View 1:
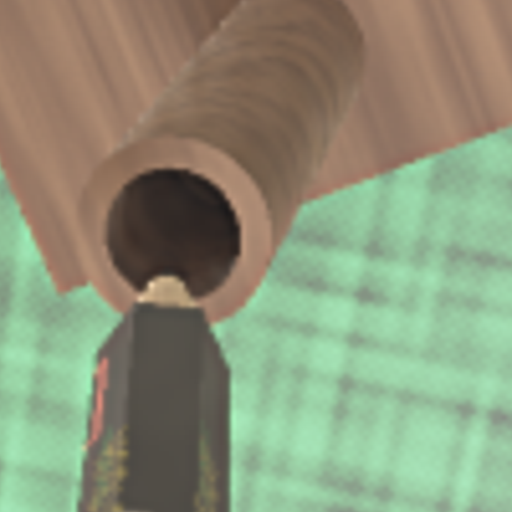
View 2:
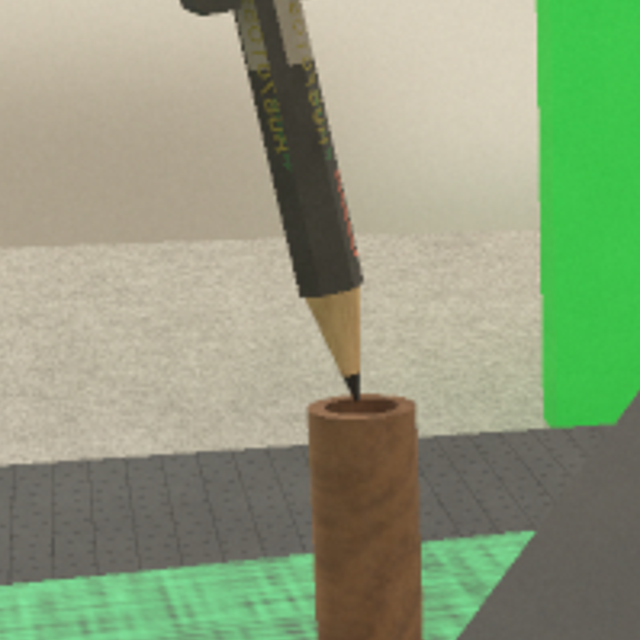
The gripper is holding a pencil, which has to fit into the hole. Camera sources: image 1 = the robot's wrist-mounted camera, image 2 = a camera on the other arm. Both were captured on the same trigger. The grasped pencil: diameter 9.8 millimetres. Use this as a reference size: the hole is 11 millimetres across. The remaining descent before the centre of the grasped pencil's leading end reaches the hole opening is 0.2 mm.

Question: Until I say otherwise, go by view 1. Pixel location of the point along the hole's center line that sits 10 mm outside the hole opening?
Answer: (148, 271)
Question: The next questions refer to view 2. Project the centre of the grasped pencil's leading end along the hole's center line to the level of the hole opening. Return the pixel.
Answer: (357, 401)
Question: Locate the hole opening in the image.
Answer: (362, 406)
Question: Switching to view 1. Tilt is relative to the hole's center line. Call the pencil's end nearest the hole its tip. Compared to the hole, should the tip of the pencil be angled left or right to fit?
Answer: Right.
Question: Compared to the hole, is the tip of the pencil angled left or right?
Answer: Left.
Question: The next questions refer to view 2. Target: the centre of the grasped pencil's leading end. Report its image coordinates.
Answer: (357, 400)
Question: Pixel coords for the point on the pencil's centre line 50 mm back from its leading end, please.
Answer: (282, 74)
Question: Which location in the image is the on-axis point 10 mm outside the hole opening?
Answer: (359, 341)
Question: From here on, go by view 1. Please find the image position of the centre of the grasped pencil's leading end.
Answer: (167, 273)
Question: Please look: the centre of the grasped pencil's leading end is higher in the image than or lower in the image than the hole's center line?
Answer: lower
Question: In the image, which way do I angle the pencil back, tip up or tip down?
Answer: Tip down
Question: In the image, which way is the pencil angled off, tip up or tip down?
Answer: Tip up
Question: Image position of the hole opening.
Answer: (172, 236)
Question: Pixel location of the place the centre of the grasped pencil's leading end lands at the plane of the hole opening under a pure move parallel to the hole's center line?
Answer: (168, 272)
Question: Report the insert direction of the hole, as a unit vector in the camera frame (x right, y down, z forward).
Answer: [0.16, -0.41, 0.90]
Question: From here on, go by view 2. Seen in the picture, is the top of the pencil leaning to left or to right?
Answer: left
